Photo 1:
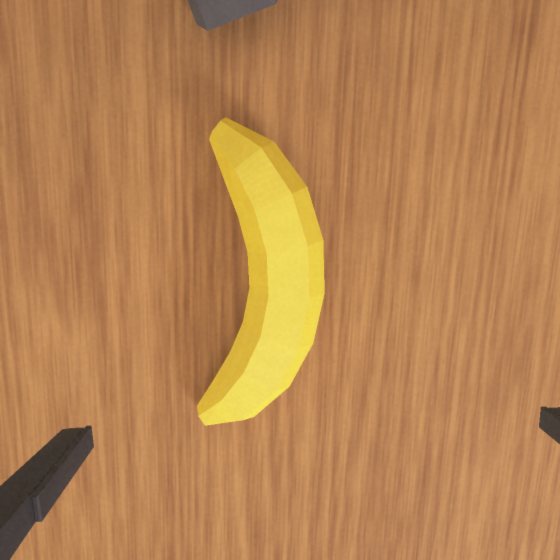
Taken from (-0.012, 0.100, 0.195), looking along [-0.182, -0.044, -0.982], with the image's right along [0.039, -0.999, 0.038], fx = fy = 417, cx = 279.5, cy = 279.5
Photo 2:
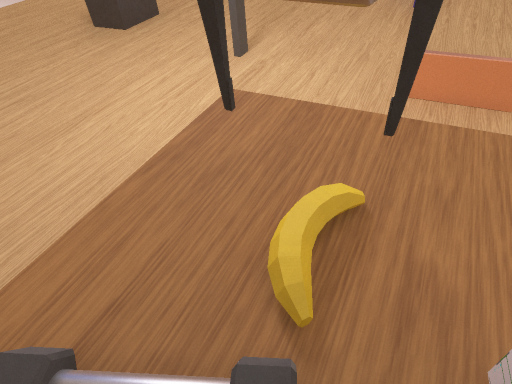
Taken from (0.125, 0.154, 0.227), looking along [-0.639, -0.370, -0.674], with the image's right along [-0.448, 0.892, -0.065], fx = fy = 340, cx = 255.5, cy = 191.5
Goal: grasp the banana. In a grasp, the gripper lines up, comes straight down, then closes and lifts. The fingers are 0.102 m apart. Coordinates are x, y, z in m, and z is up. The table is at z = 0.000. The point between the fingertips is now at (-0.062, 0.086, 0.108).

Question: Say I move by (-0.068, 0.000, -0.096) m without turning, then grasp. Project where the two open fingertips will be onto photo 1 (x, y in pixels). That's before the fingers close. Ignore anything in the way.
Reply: (179, 455) and (389, 445)

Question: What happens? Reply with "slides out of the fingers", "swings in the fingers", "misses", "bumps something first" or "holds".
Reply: misses

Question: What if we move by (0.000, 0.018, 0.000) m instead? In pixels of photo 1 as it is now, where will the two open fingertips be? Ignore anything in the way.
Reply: (12, 434) and (464, 415)

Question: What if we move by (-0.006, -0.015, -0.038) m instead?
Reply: (191, 388) and (505, 376)
